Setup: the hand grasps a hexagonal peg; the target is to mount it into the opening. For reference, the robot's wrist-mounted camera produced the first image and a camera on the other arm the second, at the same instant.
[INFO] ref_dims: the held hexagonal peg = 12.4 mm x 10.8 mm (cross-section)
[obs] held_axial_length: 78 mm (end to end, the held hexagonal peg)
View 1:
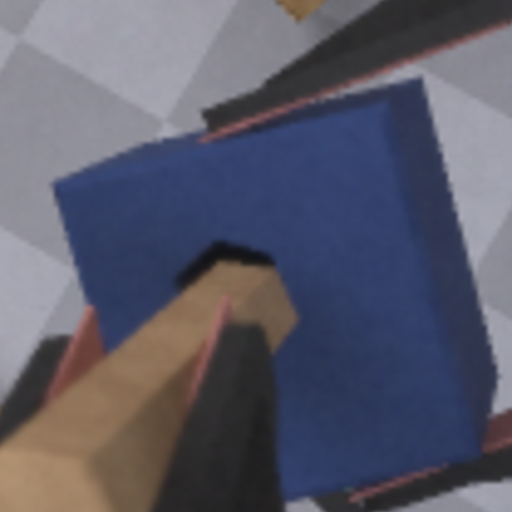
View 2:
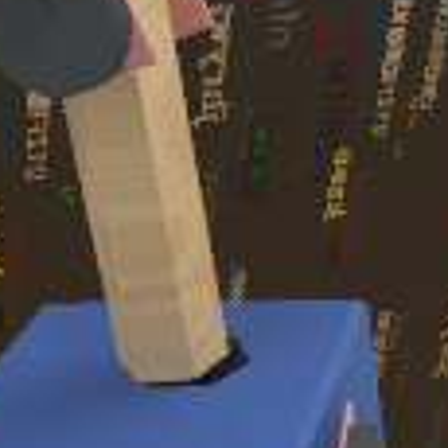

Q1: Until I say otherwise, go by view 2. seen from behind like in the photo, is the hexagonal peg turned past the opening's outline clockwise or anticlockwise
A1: anticlockwise
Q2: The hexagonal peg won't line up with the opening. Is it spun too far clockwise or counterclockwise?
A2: It's spun 8.3° too far counterclockwise.
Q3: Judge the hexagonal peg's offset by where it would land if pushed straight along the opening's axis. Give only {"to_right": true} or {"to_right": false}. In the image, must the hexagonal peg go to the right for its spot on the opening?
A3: {"to_right": true}
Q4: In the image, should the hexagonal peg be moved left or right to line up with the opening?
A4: Right
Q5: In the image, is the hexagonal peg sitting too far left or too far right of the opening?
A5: Left
